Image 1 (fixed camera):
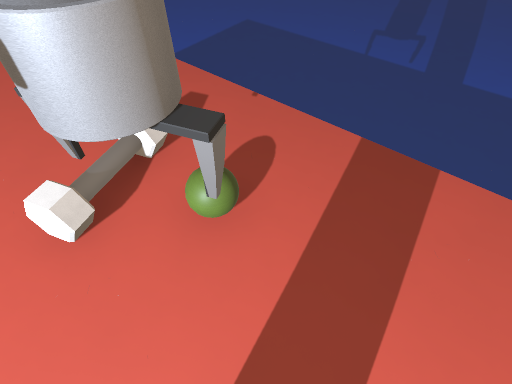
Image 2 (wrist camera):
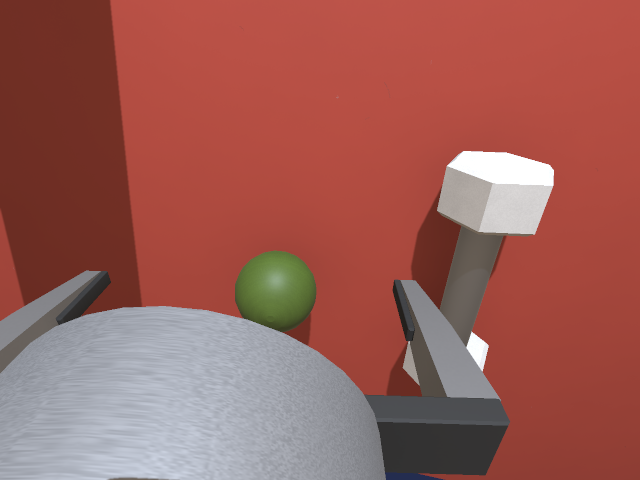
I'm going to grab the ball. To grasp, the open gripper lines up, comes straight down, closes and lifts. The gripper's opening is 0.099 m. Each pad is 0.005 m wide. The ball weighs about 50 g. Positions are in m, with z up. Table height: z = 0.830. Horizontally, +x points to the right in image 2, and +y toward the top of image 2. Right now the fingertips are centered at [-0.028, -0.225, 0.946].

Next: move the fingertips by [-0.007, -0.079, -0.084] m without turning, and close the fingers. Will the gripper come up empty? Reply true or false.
false

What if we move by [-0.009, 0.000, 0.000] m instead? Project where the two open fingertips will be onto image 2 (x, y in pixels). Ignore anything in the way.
[83, 276] and [366, 284]
